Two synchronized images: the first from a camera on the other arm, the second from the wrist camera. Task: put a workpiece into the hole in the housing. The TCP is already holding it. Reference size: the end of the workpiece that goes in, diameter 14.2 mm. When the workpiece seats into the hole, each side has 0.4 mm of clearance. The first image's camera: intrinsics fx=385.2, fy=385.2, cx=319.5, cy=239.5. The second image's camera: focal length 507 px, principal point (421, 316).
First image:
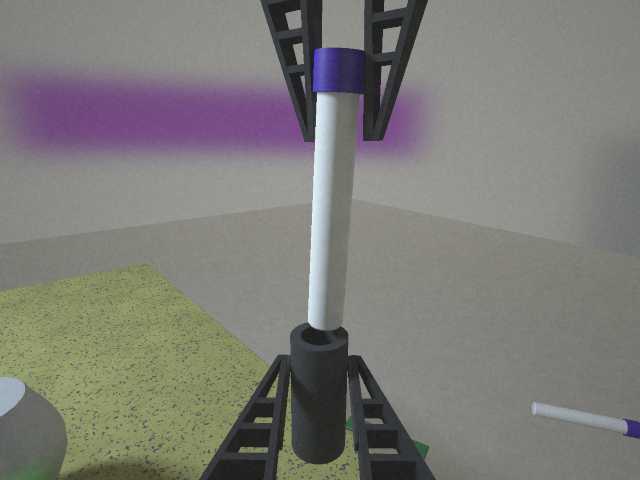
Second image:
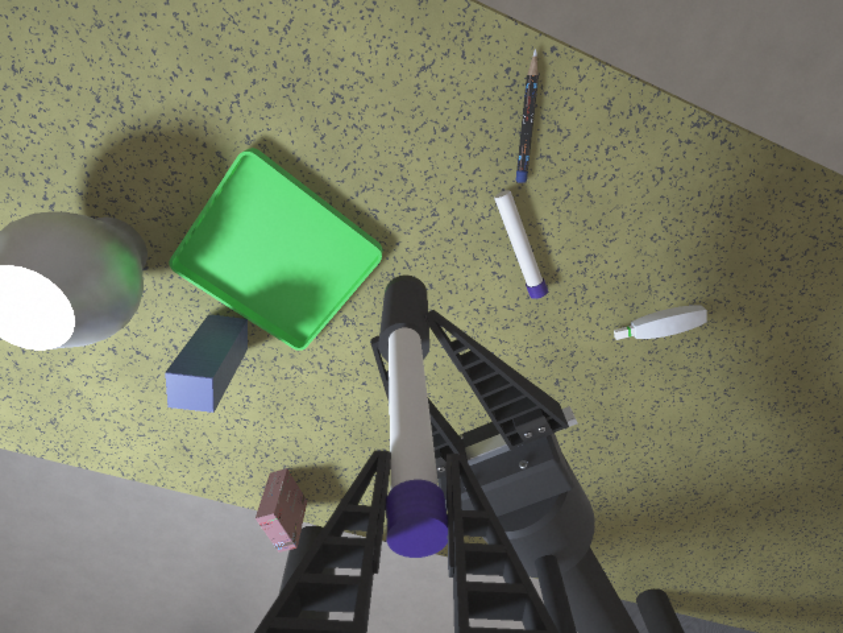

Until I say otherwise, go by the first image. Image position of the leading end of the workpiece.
(325, 322)

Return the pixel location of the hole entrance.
(319, 335)

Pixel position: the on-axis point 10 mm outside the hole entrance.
(319, 312)

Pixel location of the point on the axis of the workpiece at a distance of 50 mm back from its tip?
(332, 202)

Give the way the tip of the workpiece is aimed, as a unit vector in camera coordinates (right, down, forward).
[-0.05, 0.95, 0.32]

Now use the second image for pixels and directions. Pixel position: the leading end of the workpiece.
(404, 340)

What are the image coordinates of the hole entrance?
(404, 345)

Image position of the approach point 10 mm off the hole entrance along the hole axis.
(403, 357)

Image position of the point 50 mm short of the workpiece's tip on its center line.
(409, 415)

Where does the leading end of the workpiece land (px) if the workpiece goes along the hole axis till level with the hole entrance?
(404, 336)

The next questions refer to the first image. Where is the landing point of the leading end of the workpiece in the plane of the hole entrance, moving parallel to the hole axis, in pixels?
(325, 330)

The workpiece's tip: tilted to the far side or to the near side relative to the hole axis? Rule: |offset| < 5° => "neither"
neither

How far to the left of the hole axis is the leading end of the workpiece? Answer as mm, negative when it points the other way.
-2

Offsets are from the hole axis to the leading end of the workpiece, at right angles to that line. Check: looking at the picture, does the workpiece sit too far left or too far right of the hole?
Too far right

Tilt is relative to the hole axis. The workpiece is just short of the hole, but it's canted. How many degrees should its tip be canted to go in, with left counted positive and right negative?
-2°

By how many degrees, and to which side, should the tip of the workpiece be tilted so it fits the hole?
2° to the right

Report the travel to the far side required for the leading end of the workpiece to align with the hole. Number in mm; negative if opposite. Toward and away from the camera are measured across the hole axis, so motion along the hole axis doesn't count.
-4

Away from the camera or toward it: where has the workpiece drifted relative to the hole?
Away from it

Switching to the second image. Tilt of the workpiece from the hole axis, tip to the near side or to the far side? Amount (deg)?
Near side, 1°
